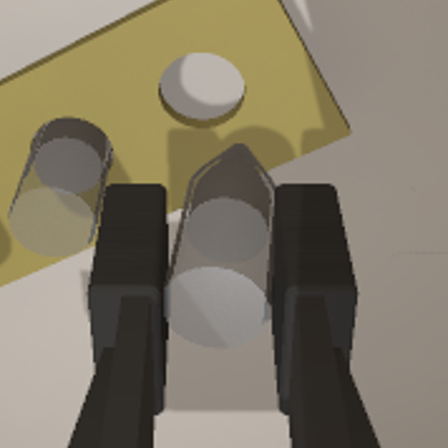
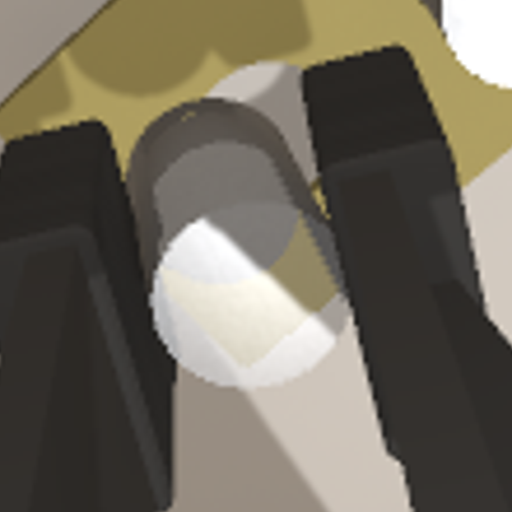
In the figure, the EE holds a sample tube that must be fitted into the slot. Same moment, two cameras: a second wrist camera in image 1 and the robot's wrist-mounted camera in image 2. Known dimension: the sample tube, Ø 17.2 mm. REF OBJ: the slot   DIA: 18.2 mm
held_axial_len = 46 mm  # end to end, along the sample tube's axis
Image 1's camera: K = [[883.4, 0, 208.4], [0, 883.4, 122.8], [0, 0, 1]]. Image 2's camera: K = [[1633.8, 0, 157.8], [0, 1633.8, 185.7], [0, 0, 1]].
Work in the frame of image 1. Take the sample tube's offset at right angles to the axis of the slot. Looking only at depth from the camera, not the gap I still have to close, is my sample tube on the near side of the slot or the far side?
It's on the far side.

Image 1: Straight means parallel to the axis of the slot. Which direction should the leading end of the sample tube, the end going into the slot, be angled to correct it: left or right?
left

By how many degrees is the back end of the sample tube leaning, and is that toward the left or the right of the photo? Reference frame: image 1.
5°, toward the left.

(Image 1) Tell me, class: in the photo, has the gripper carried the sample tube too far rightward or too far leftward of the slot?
It has carried it too far rightward.
